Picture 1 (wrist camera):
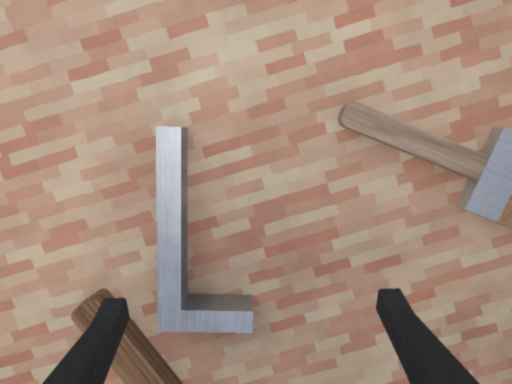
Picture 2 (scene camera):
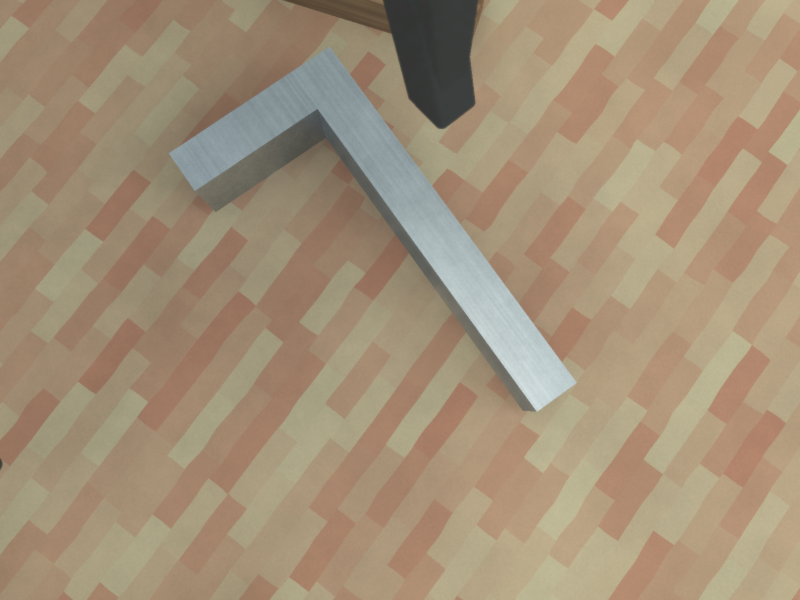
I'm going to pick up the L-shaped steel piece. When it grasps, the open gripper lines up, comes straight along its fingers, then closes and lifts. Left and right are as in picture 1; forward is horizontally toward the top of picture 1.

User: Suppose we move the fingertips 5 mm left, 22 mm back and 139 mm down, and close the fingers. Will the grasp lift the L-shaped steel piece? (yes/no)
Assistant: no

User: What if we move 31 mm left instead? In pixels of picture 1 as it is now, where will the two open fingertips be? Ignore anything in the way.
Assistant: [39, 308] and [289, 300]

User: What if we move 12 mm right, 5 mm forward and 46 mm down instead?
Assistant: [185, 252] and [369, 246]

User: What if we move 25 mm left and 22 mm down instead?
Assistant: [82, 283] and [296, 276]

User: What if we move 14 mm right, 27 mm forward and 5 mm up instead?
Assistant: [164, 234] and [428, 225]
